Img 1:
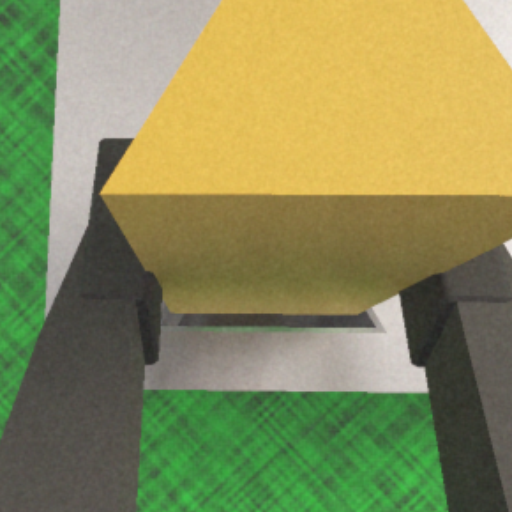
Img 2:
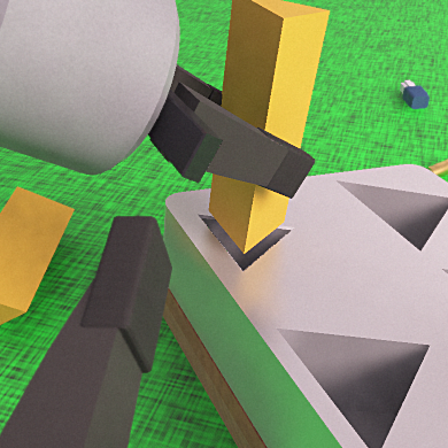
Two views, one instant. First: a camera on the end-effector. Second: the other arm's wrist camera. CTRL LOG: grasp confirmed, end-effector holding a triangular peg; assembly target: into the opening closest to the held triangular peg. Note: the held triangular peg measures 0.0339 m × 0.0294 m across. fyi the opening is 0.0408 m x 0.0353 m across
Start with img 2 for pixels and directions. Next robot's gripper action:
It's lined up and straight, so guide it straight in.
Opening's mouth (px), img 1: (267, 264)
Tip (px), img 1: (263, 260)
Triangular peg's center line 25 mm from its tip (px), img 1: (273, 234)
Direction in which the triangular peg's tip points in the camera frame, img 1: [0.03, 0.21, 0.98]
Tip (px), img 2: (245, 228)
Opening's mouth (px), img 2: (245, 236)
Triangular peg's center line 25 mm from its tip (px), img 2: (254, 175)
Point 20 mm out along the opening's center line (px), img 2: (251, 196)
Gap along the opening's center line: 4 mm
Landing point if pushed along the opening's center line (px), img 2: (244, 235)
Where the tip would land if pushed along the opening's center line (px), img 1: (261, 263)
